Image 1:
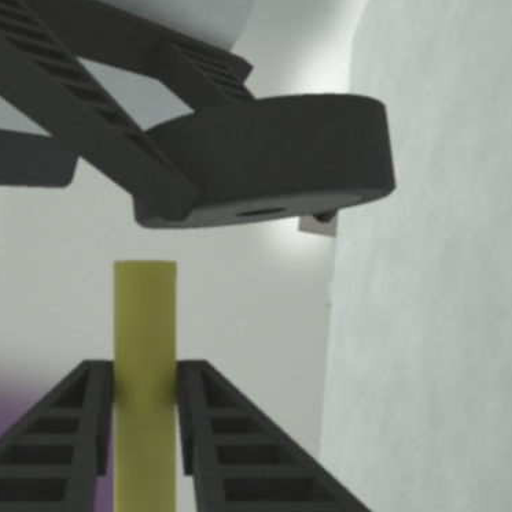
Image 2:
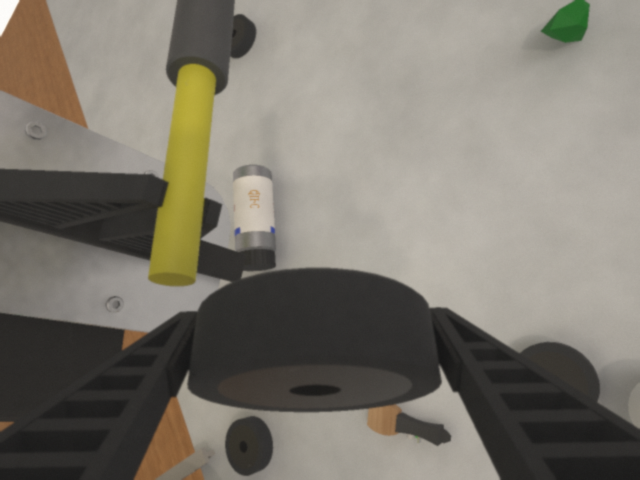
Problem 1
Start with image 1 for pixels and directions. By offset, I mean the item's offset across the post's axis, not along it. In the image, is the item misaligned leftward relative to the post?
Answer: No

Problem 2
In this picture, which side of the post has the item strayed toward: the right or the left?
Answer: It has strayed toward the right.

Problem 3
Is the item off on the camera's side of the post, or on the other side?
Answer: the other side

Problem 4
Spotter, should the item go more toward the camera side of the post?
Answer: Yes

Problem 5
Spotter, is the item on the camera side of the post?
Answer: No

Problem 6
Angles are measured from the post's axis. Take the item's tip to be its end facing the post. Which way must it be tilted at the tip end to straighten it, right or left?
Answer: left

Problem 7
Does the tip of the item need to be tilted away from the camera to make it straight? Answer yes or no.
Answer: yes

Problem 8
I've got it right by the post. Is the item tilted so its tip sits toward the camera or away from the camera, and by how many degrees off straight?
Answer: Tip toward the camera, 5°
